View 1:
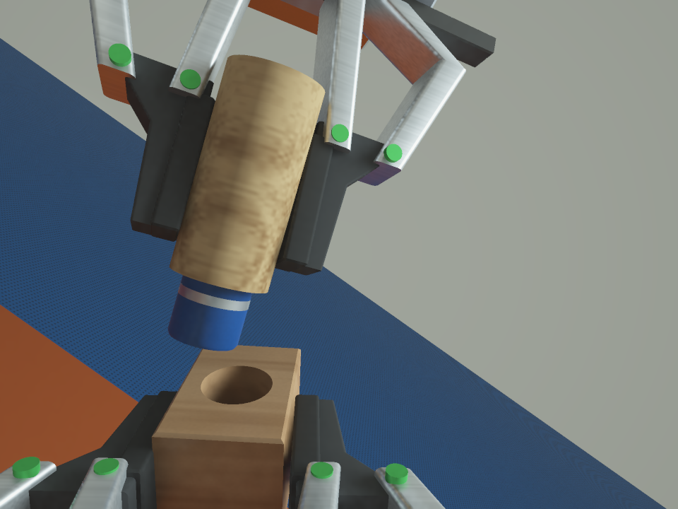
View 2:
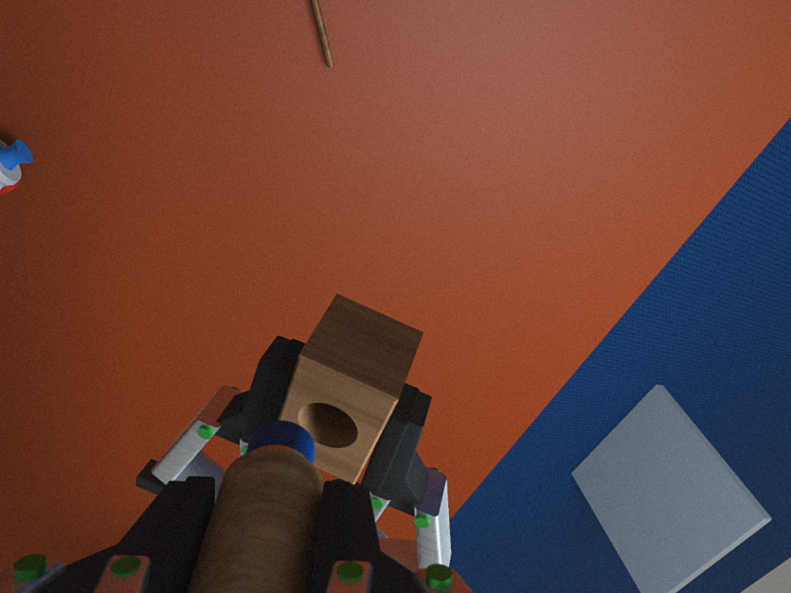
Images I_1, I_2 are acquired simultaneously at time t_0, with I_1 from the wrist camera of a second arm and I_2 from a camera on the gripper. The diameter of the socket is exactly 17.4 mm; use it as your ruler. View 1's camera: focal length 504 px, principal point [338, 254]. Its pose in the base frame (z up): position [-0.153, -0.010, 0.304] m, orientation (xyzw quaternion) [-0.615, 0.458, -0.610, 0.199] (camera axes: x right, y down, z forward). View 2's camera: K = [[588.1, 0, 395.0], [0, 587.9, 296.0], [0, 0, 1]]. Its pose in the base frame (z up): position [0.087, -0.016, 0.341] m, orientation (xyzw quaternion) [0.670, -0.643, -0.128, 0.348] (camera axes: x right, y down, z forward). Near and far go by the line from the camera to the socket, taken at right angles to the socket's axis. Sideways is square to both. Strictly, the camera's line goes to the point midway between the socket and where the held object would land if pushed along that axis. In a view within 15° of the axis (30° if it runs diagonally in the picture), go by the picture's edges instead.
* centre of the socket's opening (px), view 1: [237, 383]
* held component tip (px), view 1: [202, 339]
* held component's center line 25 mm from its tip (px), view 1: [230, 239]
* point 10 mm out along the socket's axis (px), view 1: [236, 347]
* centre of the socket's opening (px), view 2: [327, 425]
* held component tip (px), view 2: [282, 445]
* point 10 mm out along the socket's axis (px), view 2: [314, 454]
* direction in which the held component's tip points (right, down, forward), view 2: [-0.04, -0.43, 0.90]
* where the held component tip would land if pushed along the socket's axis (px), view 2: [300, 413]
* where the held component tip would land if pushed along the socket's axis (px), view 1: [203, 381]

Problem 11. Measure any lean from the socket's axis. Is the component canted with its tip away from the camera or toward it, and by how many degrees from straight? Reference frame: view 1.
Tip toward the camera, 11.6°

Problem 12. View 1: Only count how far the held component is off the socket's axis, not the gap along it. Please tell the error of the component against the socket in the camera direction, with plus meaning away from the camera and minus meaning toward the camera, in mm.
+2.1 mm

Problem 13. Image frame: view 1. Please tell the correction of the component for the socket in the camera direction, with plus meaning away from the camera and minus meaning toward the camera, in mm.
-2.1 mm

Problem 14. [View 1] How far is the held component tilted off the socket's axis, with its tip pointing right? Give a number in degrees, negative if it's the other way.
-16.3

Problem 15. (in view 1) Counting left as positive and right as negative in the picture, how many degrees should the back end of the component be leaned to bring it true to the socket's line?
16.3°

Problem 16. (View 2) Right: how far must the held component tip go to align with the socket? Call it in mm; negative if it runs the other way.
8.3
